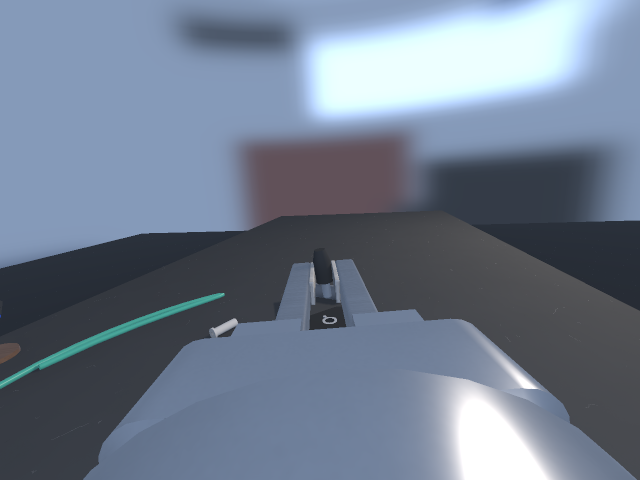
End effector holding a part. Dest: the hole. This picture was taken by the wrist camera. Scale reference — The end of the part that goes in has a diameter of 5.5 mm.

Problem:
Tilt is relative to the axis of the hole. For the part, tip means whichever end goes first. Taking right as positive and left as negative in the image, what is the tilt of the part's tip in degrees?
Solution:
6°
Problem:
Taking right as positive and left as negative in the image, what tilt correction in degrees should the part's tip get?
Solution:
-6°
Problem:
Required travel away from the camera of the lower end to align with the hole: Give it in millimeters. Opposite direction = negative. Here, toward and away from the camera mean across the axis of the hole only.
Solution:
-12.3
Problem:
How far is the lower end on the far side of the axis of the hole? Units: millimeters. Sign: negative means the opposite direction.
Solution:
+12.3
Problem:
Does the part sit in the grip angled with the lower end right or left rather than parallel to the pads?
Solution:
Right
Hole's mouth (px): [329, 320]
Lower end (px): [327, 296]
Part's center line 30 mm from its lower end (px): [320, 252]
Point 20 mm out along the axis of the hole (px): [327, 289]
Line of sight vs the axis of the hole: 61°
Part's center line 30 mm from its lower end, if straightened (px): [325, 252]
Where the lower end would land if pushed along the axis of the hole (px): [328, 311]
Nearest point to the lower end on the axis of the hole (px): [328, 305]
